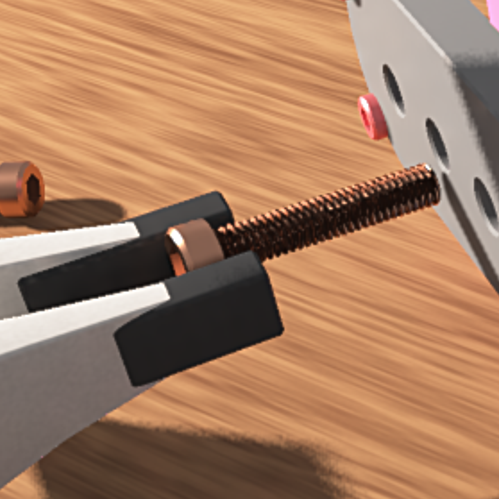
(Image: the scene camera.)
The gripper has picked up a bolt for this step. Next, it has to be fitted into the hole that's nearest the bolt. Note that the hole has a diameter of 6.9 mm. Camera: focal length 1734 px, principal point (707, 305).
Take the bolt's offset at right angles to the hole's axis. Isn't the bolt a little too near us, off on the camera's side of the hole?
No
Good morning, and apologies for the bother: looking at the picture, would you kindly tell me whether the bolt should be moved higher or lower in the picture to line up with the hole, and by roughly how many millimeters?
Higher, by 4 mm
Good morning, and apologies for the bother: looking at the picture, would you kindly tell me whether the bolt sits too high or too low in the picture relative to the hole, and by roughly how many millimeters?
Too low, by 4 mm
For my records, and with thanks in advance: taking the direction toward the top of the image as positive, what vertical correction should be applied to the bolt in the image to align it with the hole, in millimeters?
+4 mm
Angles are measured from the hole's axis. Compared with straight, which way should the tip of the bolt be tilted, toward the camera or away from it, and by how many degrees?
Toward the camera, 9.7°
